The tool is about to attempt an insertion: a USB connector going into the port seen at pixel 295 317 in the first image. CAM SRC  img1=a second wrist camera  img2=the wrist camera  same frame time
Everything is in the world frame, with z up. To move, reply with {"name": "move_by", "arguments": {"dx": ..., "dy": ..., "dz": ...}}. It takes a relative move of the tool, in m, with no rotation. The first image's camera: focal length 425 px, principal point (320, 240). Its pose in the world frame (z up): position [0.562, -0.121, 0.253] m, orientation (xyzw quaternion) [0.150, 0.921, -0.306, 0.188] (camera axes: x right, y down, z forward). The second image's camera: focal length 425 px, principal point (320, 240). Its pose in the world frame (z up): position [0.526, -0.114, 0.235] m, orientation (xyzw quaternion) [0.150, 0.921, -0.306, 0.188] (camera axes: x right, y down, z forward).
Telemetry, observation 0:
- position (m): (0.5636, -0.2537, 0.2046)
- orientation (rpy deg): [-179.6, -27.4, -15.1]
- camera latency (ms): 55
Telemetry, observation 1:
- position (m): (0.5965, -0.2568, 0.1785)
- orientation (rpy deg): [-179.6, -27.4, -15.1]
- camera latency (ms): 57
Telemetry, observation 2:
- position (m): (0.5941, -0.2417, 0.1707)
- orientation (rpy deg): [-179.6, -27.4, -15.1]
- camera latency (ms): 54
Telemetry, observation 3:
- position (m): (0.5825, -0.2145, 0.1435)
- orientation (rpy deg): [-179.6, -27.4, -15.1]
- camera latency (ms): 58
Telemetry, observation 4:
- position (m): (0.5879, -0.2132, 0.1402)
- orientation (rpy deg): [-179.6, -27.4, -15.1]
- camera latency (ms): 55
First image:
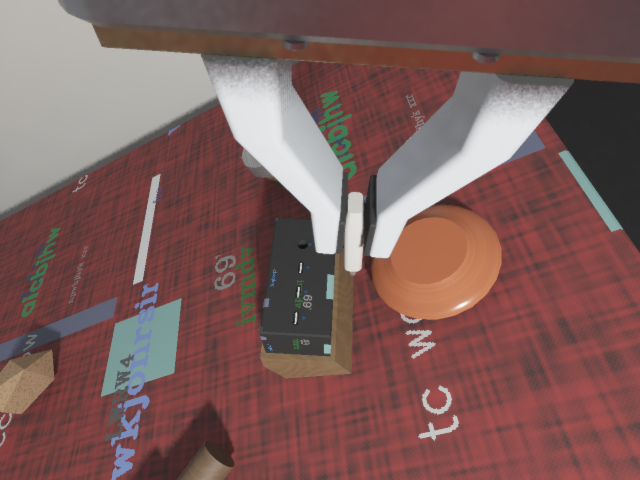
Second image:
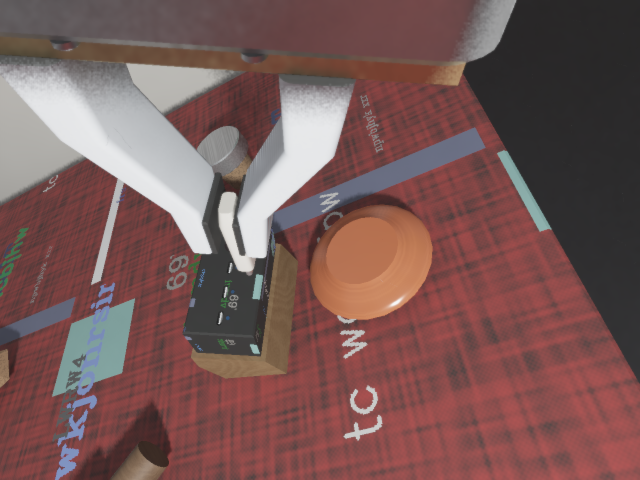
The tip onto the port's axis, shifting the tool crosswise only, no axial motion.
{"name": "move_by", "arguments": {"dx": 0.0223, "dy": -0.0098, "dz": 0.0117}}
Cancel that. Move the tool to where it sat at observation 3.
{"name": "move_by", "arguments": {"dx": -0.0054, "dy": -0.0013, "dz": 0.0033}}
